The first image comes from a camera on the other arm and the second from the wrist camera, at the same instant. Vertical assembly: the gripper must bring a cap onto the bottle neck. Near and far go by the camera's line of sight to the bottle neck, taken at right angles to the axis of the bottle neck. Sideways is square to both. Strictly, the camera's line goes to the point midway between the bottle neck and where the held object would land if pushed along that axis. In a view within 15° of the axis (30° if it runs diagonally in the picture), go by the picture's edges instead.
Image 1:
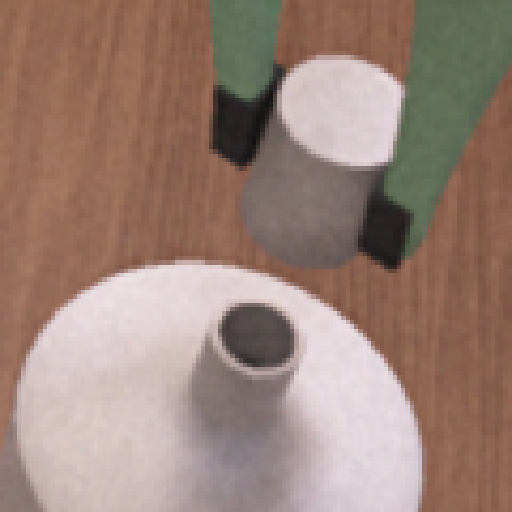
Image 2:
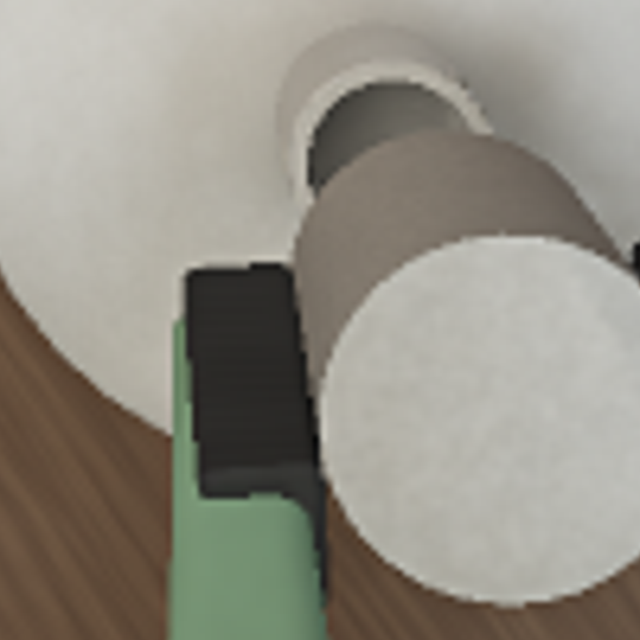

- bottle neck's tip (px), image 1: [257, 335]
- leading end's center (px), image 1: [305, 216]
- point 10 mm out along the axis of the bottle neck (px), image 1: [272, 297]
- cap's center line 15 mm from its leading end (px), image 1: [331, 150]
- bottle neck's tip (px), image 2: [392, 164]
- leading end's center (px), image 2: [446, 285]
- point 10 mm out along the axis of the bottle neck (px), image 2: [408, 199]
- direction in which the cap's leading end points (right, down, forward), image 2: [0.05, -0.09, 0.99]
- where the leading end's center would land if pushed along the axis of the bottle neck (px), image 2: [392, 164]
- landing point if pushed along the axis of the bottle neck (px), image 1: [257, 335]
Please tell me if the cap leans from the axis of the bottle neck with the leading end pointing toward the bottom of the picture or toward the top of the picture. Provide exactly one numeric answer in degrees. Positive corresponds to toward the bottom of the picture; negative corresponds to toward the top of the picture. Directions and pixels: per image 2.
0.0
